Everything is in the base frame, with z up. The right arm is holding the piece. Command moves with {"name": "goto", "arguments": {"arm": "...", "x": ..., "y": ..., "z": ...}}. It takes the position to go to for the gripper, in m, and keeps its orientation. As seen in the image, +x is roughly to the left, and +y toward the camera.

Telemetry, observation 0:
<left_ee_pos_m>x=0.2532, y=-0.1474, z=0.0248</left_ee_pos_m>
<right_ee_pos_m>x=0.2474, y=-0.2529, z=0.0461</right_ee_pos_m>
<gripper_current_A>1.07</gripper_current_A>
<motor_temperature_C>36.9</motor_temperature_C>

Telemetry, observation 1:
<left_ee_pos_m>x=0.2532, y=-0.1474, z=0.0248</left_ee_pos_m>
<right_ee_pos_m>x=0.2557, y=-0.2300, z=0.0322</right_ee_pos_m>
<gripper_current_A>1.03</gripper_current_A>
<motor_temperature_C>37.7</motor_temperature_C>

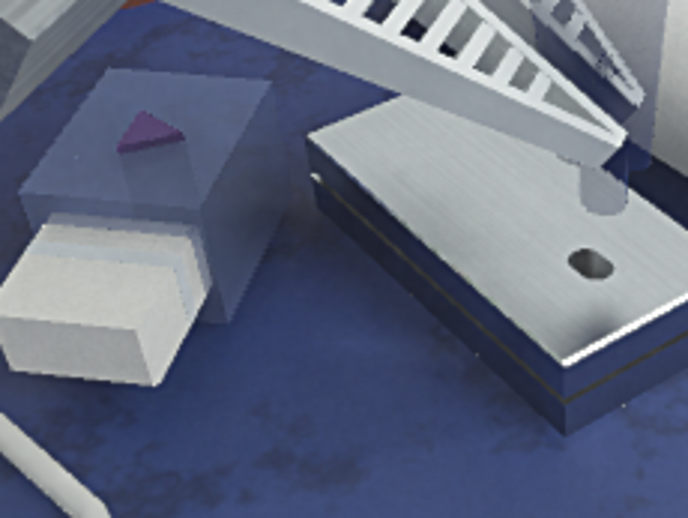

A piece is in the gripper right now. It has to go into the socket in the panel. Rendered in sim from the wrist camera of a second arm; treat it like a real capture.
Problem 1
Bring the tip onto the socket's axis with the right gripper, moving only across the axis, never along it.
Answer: {"name": "goto", "arguments": {"arm": "right", "x": 0.2577, "y": -0.2303, "z": 0.0322}}
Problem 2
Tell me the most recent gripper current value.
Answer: 1.03 A
